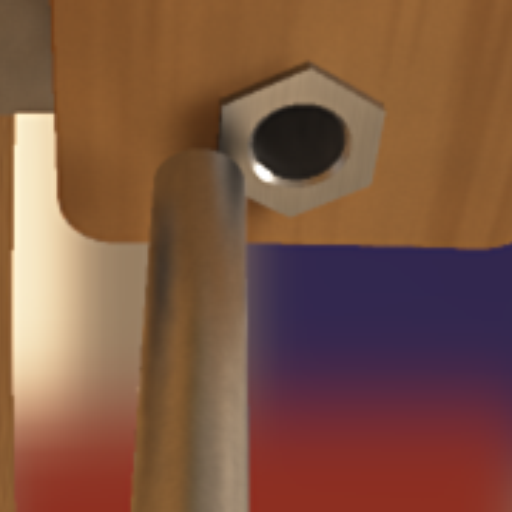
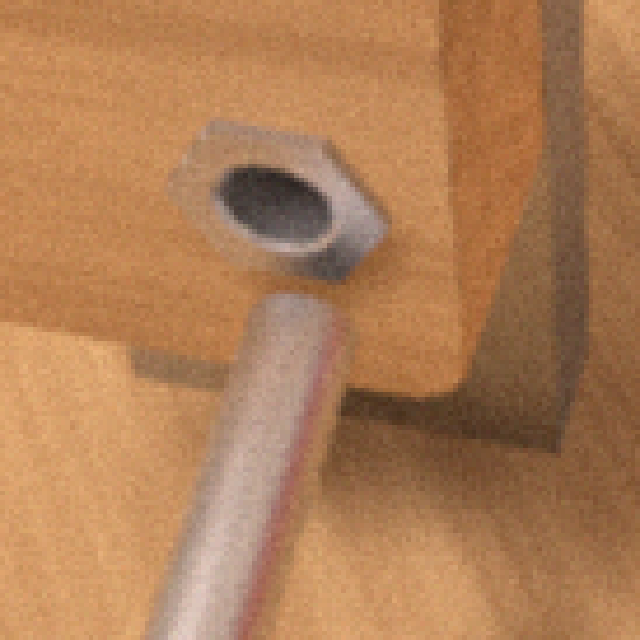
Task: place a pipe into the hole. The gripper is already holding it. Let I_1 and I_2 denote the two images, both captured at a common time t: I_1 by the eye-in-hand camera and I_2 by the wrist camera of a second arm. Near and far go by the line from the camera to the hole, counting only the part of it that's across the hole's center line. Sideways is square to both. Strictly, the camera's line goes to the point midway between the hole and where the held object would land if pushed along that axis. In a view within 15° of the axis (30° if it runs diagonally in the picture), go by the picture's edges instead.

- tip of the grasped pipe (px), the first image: (199, 184)
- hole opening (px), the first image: (299, 146)
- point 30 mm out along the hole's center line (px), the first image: (329, 289)
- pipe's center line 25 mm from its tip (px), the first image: (195, 314)
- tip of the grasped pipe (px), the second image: (304, 326)
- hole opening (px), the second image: (274, 210)
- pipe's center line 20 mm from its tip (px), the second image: (255, 481)
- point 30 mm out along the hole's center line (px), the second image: (178, 431)
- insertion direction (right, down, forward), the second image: [0.19, -0.66, 0.72]
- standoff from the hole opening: 5 mm
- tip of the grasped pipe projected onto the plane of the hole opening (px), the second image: (317, 295)
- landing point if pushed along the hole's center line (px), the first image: (197, 165)
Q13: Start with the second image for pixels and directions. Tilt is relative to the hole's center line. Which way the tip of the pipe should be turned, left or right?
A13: It should be turned to the right.
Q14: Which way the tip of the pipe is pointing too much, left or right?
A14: It points too much to the left.
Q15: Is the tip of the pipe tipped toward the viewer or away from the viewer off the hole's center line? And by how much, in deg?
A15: 3.1° toward
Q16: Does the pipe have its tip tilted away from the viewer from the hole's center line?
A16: no
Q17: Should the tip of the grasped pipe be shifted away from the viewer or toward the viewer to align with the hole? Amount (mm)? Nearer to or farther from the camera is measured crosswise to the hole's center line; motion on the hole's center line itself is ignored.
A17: 12 mm toward
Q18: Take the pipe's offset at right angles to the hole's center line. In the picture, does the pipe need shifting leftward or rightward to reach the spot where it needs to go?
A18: It needs shifting leftward.
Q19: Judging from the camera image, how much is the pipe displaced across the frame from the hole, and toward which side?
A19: 8 mm toward the right
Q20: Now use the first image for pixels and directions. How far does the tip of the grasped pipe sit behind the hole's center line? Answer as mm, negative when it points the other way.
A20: 1
